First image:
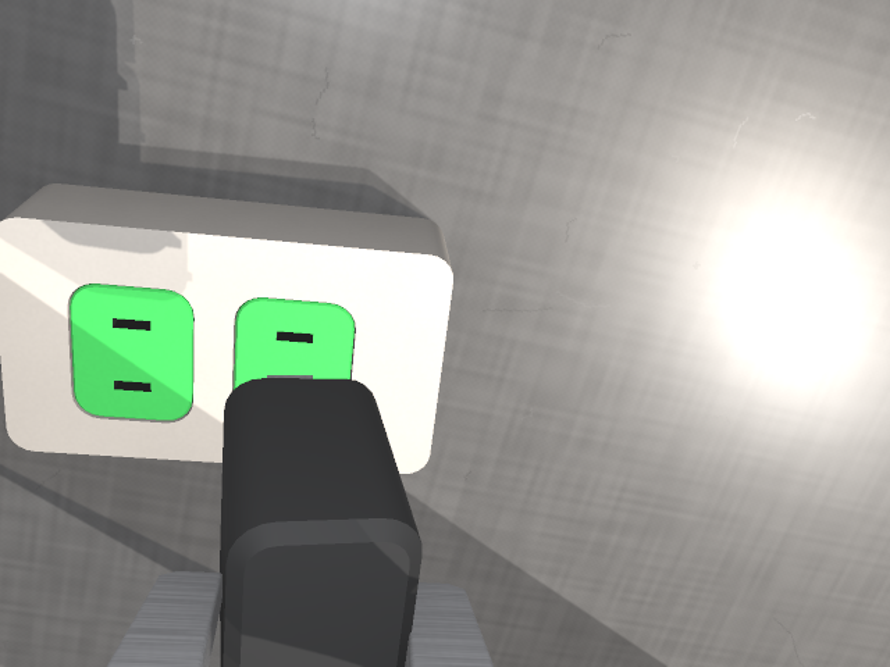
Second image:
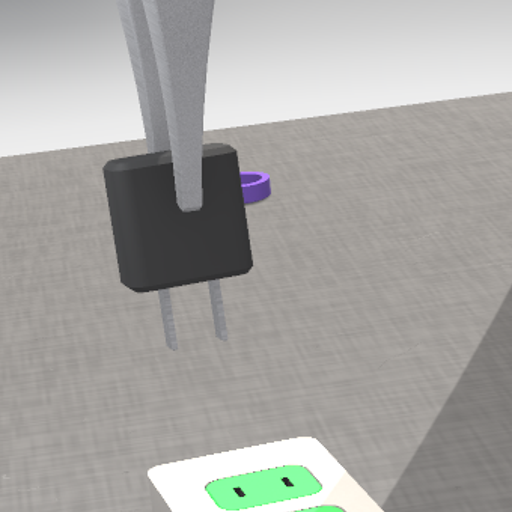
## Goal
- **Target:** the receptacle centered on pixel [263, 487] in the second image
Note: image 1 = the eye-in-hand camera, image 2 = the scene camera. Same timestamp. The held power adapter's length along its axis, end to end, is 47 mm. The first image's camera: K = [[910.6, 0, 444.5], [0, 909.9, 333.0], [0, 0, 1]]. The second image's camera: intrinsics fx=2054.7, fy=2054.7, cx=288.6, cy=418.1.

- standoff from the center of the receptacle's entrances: 40.4 mm
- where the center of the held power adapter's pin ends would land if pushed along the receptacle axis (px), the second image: (214, 494)
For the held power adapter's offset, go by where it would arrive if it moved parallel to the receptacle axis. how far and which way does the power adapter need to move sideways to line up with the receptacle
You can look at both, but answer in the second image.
12.4 mm right
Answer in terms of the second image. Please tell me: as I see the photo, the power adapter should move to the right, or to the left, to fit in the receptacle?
To the right
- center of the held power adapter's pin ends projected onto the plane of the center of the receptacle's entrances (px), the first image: (304, 308)
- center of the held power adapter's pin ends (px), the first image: (287, 418)
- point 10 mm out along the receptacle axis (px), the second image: (259, 450)
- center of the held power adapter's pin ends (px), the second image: (197, 344)
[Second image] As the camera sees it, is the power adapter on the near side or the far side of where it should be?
the near side
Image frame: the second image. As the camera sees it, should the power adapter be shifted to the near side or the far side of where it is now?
the far side
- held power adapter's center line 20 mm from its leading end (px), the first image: (298, 499)
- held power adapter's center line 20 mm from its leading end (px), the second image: (185, 264)
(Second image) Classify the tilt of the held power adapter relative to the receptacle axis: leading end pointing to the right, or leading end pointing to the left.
right
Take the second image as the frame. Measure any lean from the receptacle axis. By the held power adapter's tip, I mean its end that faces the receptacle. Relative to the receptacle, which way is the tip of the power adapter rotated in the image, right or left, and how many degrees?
Right, 2 degrees
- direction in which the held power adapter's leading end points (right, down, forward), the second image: [0.14, 0.97, 0.22]
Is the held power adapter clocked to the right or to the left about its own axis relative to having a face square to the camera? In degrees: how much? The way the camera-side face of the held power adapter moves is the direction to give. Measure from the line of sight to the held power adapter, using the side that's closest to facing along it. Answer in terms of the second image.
right, 12°
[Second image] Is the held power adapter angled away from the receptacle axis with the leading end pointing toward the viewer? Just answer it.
yes
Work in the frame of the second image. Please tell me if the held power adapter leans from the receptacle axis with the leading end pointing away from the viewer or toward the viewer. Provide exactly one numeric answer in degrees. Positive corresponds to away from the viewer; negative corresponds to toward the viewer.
-8
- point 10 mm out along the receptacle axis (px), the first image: (288, 392)
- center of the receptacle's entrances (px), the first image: (292, 367)
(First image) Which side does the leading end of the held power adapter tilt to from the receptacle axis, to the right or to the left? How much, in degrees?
left, 8°
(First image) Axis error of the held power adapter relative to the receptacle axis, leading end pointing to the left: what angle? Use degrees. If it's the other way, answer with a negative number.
8
